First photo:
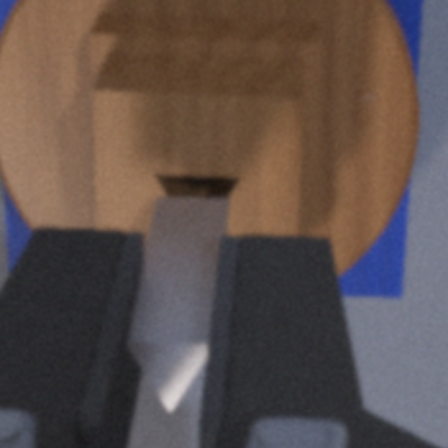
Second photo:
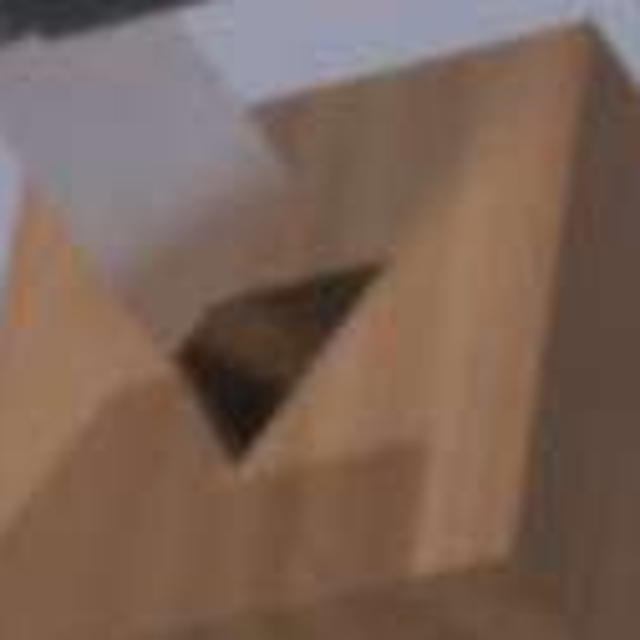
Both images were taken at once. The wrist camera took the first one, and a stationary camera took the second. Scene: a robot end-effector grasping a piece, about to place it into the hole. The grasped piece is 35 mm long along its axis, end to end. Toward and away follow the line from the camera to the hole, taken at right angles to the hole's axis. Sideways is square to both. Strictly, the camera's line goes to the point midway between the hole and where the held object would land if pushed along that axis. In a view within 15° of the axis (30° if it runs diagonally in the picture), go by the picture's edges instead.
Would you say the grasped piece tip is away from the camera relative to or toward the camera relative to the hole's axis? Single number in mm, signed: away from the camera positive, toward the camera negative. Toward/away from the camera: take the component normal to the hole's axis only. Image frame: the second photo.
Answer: -0.1
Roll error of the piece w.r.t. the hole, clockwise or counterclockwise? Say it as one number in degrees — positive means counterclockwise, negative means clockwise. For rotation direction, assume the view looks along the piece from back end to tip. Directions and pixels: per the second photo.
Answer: 0
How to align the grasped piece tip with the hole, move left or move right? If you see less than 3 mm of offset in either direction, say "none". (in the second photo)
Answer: none
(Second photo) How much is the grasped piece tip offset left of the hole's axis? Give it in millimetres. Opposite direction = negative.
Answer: 0.2
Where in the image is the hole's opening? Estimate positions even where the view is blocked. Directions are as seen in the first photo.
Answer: x=197, y=199
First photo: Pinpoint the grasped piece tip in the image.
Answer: x=193, y=217
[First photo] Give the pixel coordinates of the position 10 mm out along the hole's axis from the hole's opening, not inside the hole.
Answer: x=191, y=234
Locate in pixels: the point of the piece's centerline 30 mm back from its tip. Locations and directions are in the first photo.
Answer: x=173, y=342
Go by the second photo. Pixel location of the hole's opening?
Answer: x=257, y=348
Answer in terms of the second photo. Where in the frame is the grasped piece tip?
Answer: x=186, y=262
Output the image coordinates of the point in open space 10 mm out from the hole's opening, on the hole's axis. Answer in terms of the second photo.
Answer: x=115, y=152
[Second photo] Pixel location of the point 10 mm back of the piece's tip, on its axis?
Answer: x=41, y=62
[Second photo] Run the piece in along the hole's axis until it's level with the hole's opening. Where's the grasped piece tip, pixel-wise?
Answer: x=253, y=353
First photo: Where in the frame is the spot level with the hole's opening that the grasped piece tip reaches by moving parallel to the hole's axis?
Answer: x=196, y=201
